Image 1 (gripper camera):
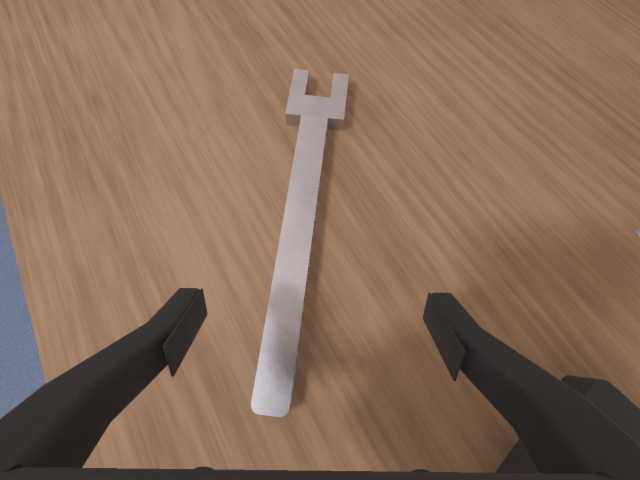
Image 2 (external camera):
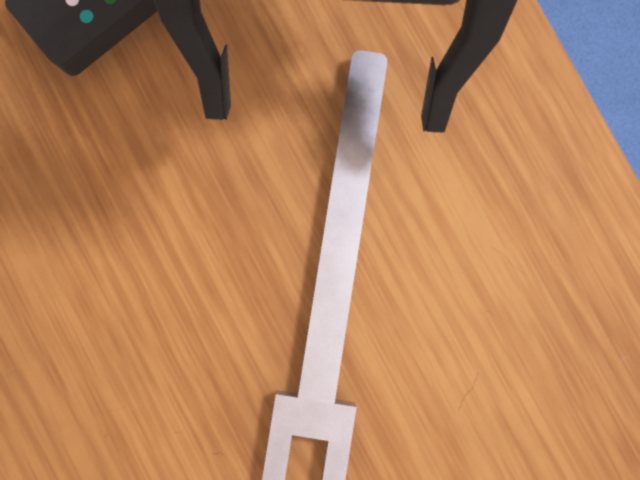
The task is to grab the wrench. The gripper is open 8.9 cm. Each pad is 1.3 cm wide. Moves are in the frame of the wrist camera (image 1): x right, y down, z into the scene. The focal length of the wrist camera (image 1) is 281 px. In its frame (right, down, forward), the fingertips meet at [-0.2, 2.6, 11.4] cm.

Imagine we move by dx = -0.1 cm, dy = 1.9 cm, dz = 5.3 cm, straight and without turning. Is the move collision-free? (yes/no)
no
